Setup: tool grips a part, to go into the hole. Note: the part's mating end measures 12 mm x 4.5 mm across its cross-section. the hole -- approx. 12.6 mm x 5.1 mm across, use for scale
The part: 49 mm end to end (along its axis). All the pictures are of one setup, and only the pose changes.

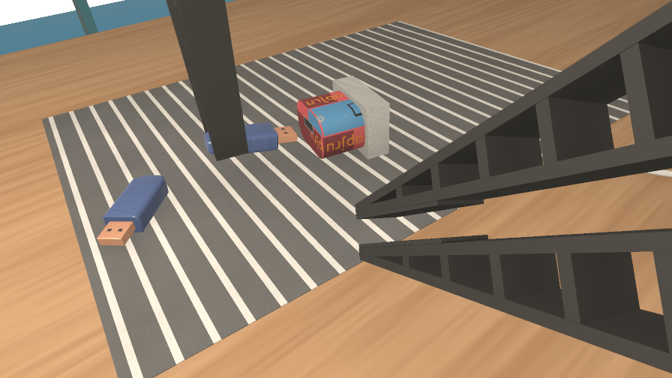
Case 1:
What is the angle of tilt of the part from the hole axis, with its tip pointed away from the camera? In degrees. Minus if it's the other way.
4
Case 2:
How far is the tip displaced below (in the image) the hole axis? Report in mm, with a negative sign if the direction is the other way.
2.5
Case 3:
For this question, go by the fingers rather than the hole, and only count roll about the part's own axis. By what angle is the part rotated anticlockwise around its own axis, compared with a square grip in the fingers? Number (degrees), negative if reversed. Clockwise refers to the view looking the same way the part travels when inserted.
0
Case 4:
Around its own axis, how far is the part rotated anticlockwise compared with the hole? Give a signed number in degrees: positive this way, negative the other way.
1

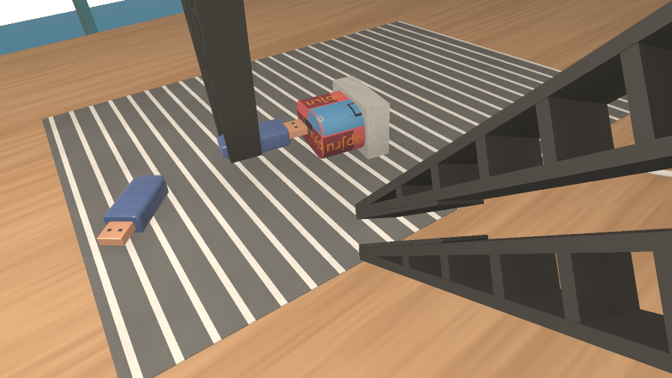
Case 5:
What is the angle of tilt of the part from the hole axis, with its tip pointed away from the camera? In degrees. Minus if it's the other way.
0
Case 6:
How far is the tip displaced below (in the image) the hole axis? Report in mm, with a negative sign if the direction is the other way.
0.0
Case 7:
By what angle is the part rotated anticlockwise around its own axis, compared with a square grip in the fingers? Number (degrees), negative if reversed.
0
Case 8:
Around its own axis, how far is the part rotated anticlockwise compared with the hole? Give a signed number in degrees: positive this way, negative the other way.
0

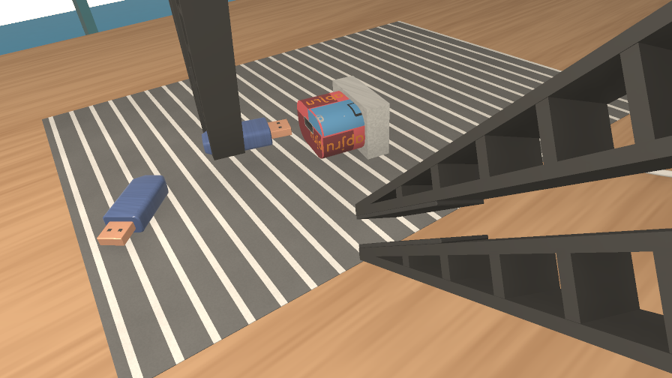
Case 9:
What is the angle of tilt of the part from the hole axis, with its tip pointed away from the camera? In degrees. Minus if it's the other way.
-6
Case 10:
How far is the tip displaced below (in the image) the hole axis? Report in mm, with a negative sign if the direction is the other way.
-1.9
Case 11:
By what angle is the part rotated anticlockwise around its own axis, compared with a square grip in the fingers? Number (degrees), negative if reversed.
0
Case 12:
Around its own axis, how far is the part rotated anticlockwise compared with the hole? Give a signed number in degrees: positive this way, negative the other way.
-1

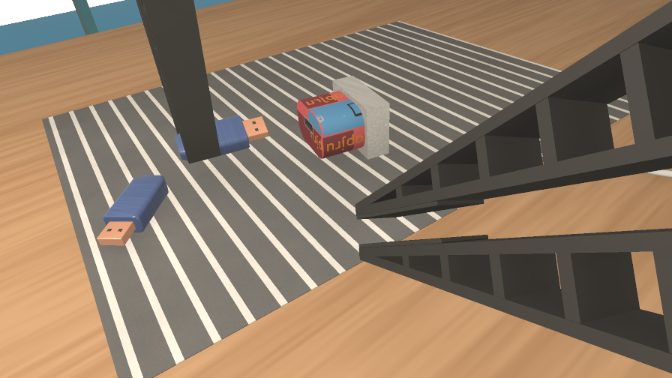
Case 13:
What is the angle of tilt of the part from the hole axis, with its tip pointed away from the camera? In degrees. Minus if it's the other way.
-2
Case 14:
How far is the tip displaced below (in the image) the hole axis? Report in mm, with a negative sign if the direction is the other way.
-5.5
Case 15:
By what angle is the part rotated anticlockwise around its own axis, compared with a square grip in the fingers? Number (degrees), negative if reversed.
-24
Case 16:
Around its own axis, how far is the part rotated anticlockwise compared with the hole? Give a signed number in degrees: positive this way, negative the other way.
-24

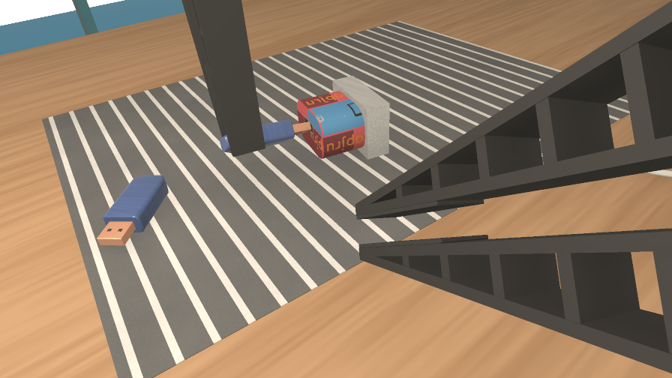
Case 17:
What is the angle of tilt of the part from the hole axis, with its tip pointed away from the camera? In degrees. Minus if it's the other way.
9
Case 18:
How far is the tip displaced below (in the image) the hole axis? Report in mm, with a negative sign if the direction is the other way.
1.0
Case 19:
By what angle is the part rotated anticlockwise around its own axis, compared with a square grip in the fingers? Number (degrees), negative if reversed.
26
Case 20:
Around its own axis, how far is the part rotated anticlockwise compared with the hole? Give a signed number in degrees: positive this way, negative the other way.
35

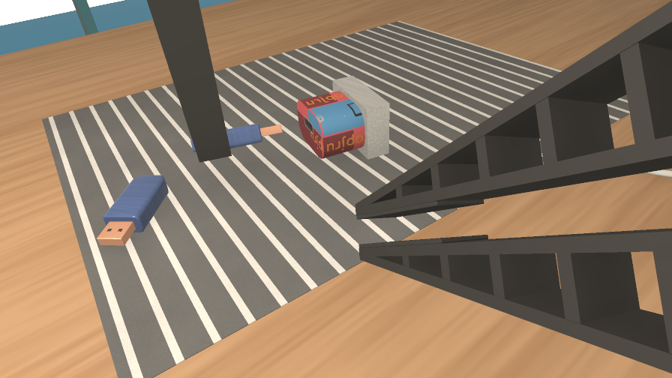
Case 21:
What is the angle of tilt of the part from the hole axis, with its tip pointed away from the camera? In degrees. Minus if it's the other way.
-6
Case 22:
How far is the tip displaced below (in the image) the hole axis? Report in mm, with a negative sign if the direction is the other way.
-2.1
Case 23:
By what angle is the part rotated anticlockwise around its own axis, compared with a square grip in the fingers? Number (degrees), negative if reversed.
27
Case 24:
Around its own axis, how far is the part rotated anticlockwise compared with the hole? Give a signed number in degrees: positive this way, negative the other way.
27

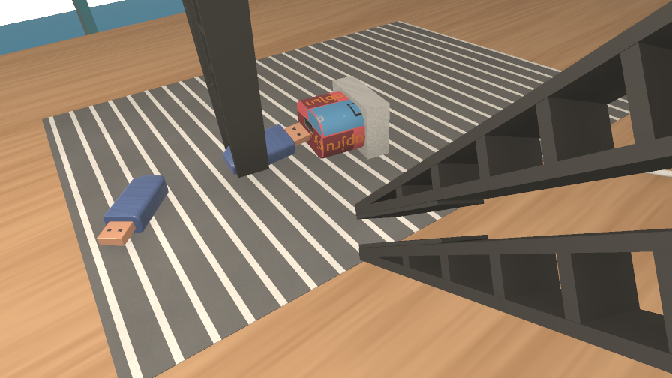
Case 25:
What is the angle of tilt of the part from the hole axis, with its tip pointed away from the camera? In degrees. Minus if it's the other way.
7
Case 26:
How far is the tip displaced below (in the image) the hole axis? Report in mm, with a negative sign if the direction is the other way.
2.7
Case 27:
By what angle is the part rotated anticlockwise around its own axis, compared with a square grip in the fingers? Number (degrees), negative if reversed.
-17
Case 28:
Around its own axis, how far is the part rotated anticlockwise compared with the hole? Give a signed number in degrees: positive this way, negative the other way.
-17

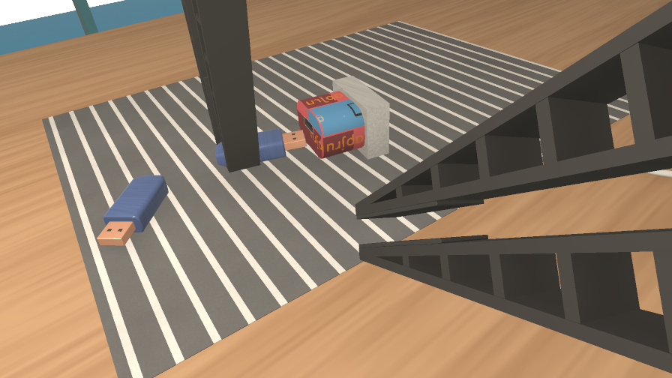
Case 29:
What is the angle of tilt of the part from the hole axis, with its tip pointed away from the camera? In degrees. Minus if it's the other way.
-13
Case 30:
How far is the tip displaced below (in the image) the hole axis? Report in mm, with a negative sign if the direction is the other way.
6.4
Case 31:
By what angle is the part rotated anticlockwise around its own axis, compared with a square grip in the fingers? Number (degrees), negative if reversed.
0
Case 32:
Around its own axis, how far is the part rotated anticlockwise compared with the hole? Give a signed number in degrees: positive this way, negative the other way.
2
